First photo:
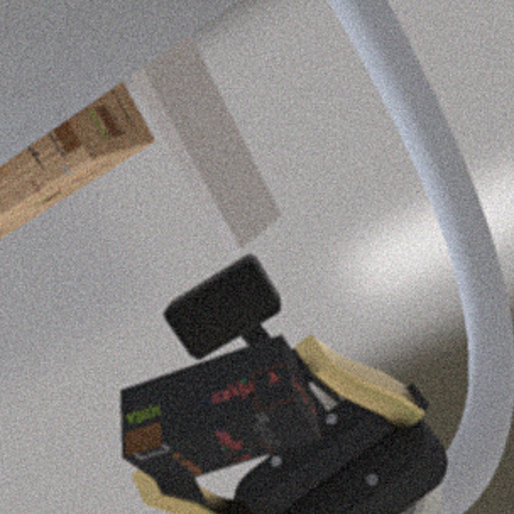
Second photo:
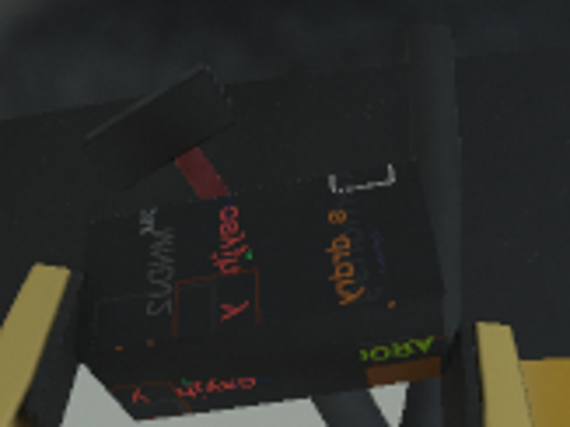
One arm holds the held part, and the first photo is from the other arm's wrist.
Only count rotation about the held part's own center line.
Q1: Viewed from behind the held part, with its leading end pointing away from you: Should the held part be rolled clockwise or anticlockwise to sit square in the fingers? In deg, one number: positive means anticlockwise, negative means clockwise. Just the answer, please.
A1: -17
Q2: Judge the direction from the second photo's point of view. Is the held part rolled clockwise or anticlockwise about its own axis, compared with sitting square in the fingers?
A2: Anticlockwise
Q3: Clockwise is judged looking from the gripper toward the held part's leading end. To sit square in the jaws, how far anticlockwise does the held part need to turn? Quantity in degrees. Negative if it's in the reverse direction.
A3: -17
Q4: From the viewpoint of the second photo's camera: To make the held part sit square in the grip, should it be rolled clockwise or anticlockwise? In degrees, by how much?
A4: 17° clockwise
